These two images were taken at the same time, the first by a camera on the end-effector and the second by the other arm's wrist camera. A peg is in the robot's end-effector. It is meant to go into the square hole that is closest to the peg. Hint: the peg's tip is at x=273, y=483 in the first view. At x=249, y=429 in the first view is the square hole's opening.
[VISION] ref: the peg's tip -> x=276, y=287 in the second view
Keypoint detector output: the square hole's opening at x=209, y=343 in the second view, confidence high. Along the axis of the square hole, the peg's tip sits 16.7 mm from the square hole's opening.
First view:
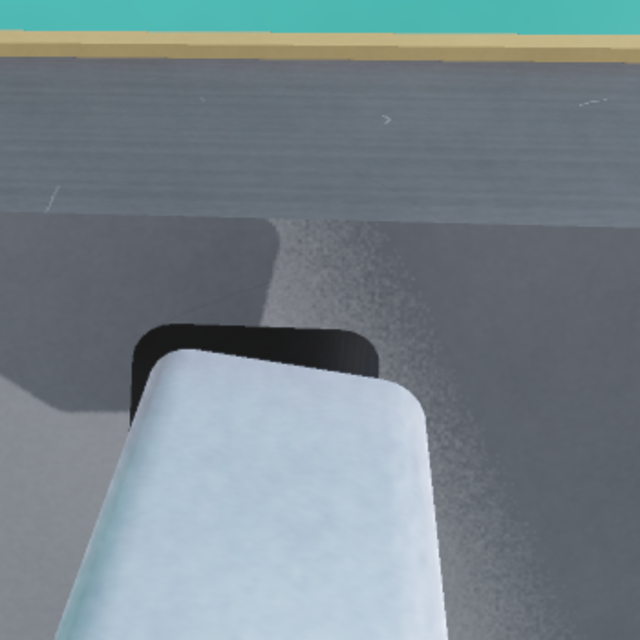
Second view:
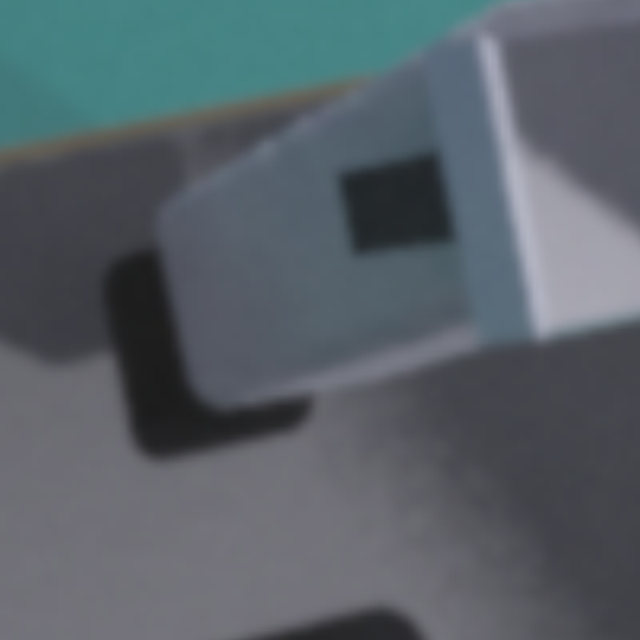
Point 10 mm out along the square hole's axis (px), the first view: x=263, y=492
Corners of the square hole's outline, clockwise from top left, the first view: x=133, y=321, x=384, y=330, x=360, y=533, x=125, y=520
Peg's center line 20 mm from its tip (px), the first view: x=257, y=611
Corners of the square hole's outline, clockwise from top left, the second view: x=94, y=259, x=280, y=220, x=321, y=426, x=136, y=470
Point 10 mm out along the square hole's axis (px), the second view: x=257, y=342
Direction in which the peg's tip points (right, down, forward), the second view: [-0.07, 0.17, 0.98]
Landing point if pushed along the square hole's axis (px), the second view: x=195, y=292
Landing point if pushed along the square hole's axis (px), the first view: x=249, y=378
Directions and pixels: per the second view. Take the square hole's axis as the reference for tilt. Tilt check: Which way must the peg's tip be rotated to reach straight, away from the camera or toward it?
The tip must be rotated 12.8° toward the camera.
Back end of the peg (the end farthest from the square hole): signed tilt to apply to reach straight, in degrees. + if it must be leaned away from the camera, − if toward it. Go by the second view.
12.8°
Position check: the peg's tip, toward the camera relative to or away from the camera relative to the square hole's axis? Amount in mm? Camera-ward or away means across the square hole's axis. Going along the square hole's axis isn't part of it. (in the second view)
Toward, 1.3 mm
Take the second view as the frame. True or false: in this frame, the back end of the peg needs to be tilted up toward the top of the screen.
False
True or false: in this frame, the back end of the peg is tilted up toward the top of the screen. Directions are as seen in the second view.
True
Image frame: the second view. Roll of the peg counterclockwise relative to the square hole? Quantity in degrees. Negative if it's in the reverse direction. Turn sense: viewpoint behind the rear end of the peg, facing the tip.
-2.0
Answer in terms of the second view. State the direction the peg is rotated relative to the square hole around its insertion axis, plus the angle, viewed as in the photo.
clockwise, 2.0°
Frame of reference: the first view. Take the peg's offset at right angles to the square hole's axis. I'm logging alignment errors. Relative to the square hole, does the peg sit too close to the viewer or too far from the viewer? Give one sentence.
It sits too close to the viewer.
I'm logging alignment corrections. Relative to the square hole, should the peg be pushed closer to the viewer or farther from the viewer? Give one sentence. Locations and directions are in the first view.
It should be pushed farther from the viewer.
